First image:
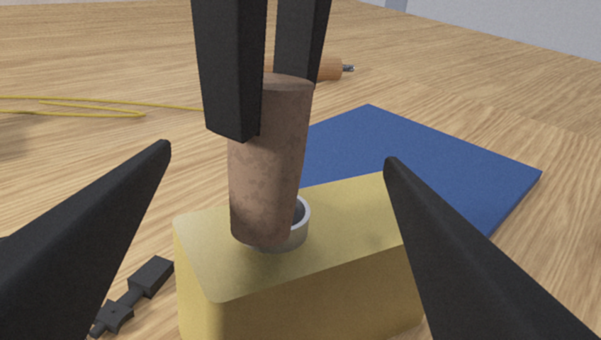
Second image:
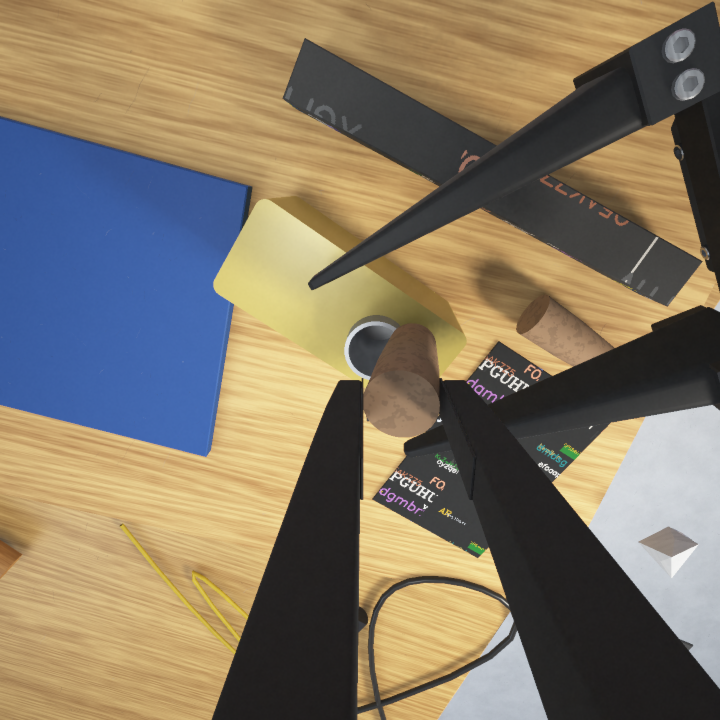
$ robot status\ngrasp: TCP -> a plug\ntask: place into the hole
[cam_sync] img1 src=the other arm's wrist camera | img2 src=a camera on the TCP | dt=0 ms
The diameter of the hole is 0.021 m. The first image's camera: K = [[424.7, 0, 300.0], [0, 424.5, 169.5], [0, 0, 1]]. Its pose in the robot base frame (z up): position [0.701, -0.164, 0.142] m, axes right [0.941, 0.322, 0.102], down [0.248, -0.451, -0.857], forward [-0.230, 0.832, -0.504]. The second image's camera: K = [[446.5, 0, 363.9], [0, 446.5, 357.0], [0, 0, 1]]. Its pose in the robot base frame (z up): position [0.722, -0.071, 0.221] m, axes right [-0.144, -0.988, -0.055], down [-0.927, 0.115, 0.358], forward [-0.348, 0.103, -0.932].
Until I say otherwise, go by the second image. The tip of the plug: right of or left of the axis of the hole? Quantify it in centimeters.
Right, 1.38 cm
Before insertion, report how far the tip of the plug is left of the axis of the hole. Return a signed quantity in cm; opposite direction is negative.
-1.38
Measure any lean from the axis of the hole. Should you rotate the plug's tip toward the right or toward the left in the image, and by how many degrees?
Toward the left, 7°
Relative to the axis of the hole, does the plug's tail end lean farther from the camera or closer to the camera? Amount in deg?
Farther, 3°
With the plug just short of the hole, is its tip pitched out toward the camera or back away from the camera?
Out toward the camera
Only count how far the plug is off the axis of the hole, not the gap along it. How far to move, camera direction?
2.9 mm away from the camera.
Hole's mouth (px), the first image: (273, 208)
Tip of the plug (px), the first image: (260, 230)
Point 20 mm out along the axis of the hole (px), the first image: (278, 154)
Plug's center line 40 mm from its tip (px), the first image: (270, 96)
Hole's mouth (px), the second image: (375, 351)
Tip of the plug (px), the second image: (412, 345)
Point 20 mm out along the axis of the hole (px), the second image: (374, 372)
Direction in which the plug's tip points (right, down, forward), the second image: [0.17, -0.41, 0.89]
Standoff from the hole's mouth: 0.16 cm
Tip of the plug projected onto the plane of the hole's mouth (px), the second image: (412, 343)
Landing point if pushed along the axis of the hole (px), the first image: (260, 234)
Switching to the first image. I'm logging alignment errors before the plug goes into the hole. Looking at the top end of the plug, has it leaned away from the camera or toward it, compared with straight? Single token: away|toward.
away
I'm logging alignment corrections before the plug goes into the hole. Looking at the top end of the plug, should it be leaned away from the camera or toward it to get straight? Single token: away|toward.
toward
